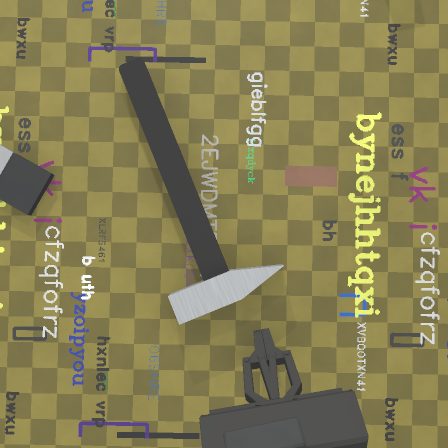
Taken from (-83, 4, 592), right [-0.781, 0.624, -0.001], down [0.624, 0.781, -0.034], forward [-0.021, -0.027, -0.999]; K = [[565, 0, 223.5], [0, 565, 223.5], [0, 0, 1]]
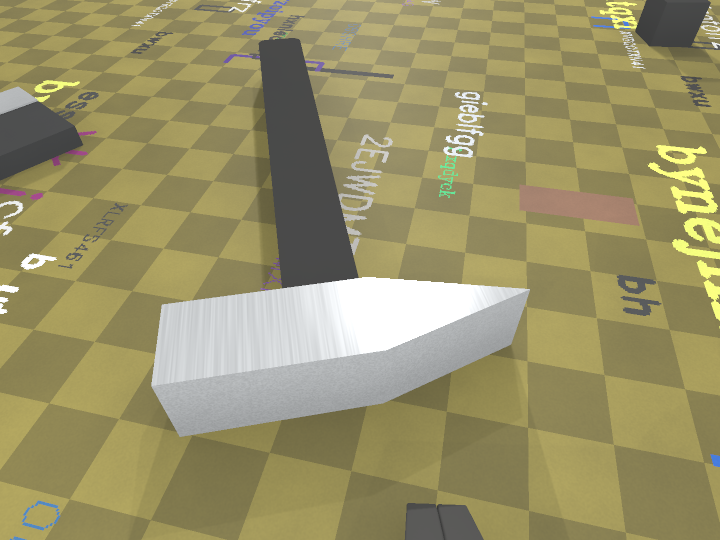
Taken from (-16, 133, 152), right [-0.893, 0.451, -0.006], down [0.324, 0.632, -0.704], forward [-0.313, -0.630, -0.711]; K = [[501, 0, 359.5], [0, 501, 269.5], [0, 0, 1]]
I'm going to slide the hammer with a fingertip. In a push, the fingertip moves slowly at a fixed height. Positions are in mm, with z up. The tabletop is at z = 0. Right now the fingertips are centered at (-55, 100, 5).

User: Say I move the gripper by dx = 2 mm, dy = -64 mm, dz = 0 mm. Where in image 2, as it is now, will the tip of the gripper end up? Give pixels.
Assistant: (333, 356)

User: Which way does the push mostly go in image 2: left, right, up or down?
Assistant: up

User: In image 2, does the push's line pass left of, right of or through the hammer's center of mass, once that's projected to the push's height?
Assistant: Through it

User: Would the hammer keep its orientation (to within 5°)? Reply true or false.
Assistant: true
